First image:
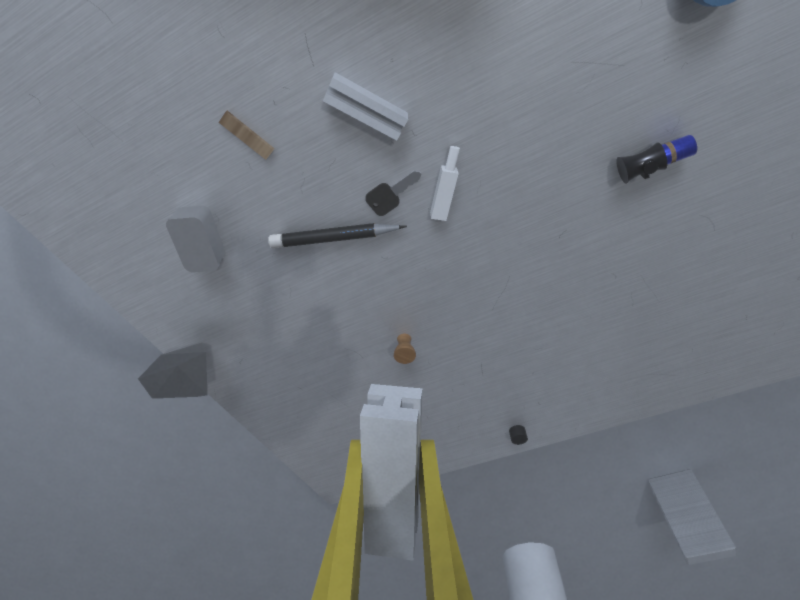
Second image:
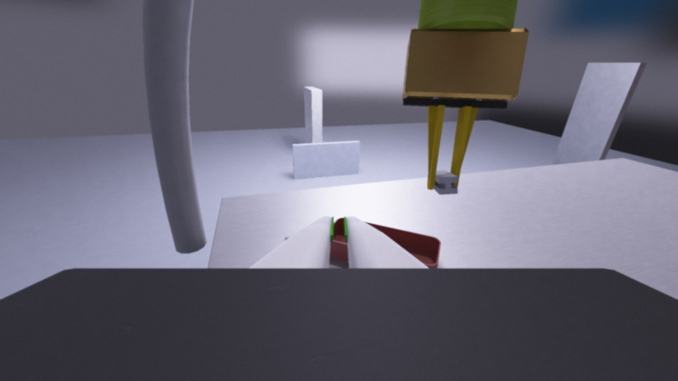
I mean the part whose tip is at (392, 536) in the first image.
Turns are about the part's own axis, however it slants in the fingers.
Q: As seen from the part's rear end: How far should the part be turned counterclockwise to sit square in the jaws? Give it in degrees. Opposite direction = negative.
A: +9.0

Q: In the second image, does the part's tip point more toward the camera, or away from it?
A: Toward
